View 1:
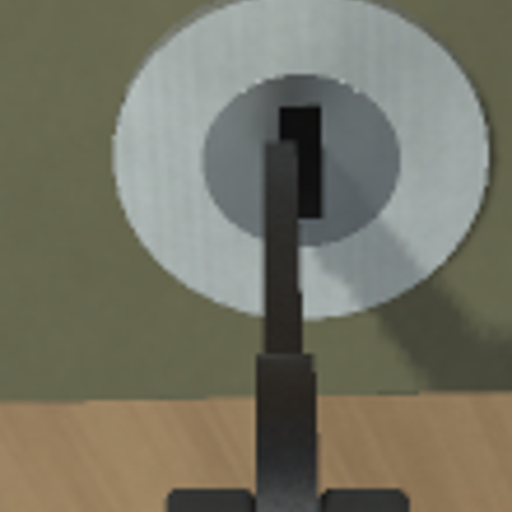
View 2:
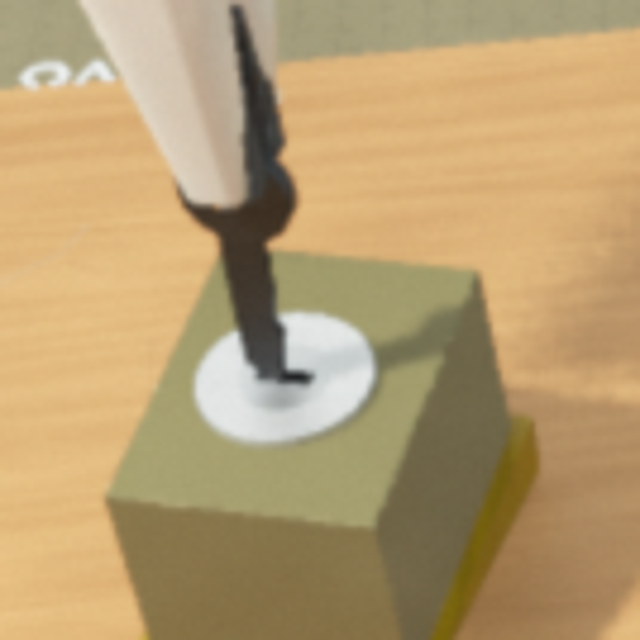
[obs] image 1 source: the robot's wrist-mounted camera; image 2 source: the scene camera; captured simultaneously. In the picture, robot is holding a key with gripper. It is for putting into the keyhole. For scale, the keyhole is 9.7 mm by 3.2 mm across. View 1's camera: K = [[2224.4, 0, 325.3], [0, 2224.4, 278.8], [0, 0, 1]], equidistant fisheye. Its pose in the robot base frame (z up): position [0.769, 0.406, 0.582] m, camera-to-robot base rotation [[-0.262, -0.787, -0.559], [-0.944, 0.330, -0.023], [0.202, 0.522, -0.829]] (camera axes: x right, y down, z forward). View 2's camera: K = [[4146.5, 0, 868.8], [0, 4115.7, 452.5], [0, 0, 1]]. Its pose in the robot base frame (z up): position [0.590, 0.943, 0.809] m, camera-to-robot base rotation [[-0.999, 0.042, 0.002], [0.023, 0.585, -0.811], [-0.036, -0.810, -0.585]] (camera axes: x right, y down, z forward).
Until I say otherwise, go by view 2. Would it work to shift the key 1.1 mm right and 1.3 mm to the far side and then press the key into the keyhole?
Yes. It's already straight, so go ahead.
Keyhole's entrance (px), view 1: [301, 162]
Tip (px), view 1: [278, 173]
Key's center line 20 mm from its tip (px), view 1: [281, 328]
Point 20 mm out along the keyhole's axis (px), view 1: [302, 307]
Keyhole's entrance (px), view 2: [284, 376]
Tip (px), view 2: [276, 373]
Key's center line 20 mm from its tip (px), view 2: [256, 282]
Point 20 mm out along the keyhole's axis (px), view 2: [261, 286]
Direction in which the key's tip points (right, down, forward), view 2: [0.05, 0.69, 0.72]
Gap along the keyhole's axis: 2.3 mm
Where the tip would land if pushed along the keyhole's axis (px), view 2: [279, 383]
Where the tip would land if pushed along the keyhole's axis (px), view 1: [278, 159]
